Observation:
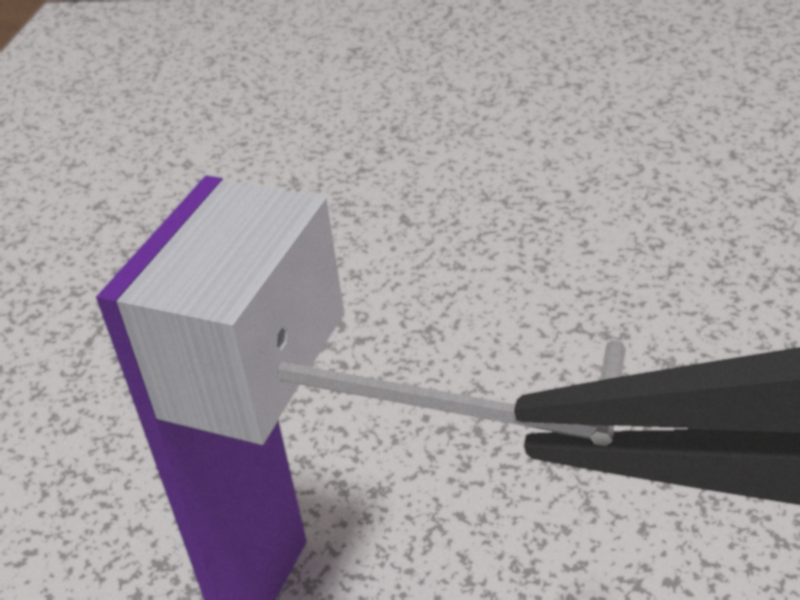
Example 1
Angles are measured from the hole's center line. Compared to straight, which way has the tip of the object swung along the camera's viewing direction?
Toward the camera
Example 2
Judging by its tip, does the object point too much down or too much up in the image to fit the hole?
down
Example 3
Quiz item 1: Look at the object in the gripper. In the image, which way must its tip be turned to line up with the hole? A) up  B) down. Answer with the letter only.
A
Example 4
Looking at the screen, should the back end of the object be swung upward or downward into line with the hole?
downward
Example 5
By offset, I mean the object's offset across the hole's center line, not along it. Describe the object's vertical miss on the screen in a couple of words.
Too far down
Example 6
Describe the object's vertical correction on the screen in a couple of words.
Move it up
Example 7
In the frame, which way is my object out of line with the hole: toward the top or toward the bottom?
bottom
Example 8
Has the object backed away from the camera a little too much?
No
